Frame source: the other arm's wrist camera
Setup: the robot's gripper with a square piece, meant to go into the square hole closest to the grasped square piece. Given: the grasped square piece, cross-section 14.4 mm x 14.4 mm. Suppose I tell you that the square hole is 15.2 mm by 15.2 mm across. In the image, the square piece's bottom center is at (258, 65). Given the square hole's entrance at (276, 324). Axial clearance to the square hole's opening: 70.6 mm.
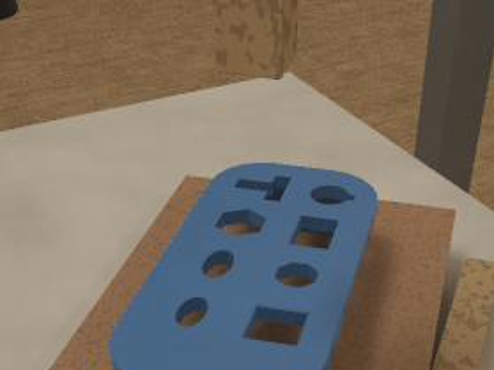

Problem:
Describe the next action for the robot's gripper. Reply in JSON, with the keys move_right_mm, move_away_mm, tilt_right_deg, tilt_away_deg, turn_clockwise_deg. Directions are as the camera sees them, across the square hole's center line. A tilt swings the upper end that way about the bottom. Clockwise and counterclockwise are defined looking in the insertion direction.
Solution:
{"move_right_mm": 3.1, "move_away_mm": -0.9, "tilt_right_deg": 0, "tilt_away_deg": 0, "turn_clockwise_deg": 0}
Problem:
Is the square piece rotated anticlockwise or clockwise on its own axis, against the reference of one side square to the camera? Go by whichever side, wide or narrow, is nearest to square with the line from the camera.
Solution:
Clockwise
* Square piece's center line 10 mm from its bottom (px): (256, 16)
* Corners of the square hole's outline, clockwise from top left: (257, 305), (308, 312), (296, 344), (243, 336)
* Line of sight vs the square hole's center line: 52°
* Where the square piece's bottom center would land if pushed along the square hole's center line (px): (265, 322)
